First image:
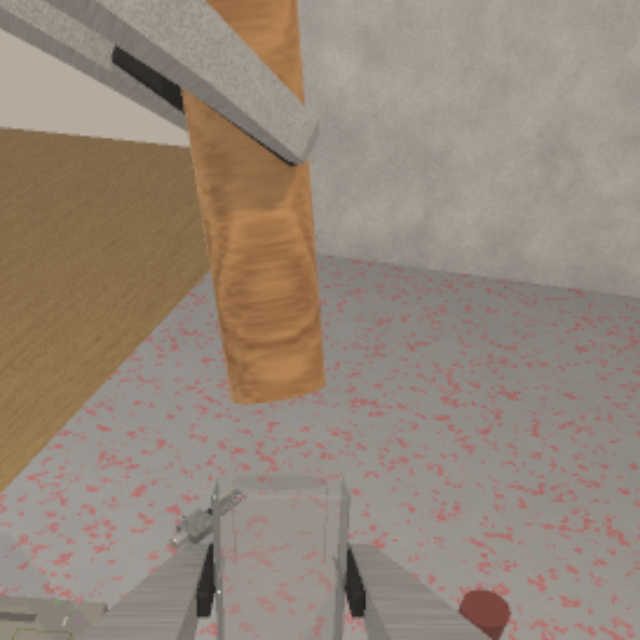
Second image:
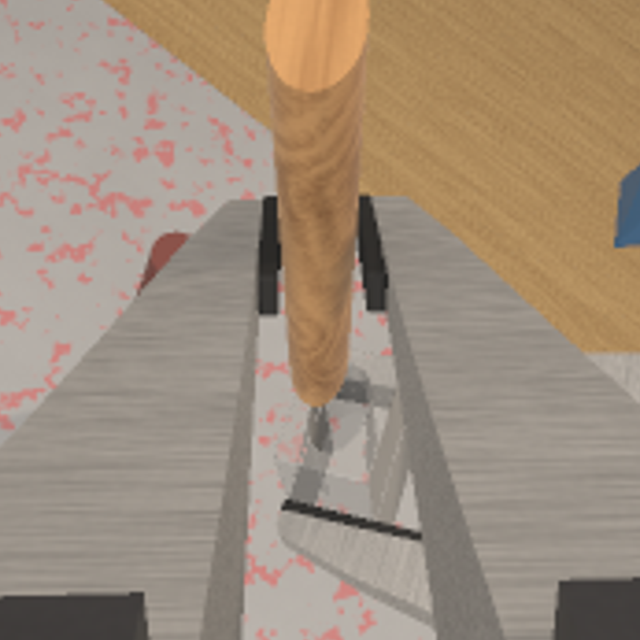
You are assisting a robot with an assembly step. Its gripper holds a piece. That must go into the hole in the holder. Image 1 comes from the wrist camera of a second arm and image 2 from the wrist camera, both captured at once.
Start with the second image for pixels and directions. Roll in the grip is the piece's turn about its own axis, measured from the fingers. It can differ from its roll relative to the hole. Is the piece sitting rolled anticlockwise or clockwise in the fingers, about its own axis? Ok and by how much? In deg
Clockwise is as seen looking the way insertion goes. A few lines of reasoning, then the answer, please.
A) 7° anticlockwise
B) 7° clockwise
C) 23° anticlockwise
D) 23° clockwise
Across its leading end, its midline runs from (290, 354) to (348, 359)
Square in the fingers, that would run from (290, 357) to (348, 355)
So it's rolled about 7° clockwise
Answer: B

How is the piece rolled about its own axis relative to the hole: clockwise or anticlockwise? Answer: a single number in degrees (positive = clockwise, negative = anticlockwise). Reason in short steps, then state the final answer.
Across its leading end, its midline runs from (290, 354) to (348, 359)
Matched to the hole, that would run from (291, 348) to (347, 364)
So it's rolled about 12° anticlockwise
Answer: -12

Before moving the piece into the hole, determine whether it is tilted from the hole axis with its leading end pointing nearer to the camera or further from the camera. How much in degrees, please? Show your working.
Leading end at (319, 356)
50 mm back along its center line: (318, 196)
If it were straight, that would be at (279, 149)
The difference has a component of 48.2 px nearer to the camera
At about 5.54 px/mm, that's 48.2 / 5.54 = 8.7 mm
Its tail end leans asin(8.7 / 50) = 10° that way, so its leading end points further from the camera
Answer: 10° further

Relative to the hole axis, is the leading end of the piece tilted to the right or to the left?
left
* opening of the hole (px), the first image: (280, 481)
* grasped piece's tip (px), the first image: (278, 392)
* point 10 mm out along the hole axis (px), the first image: (280, 431)
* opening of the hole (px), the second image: (339, 407)
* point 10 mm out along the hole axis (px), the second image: (334, 378)
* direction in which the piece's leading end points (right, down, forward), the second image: [0.01, 0.51, 0.86]
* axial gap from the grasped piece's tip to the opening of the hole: 16.9 mm
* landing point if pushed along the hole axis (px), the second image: (329, 406)
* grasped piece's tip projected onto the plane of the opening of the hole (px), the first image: (278, 478)

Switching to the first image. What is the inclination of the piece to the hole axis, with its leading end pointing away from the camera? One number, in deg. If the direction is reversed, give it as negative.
9

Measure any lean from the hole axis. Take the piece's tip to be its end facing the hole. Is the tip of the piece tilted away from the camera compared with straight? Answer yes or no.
yes
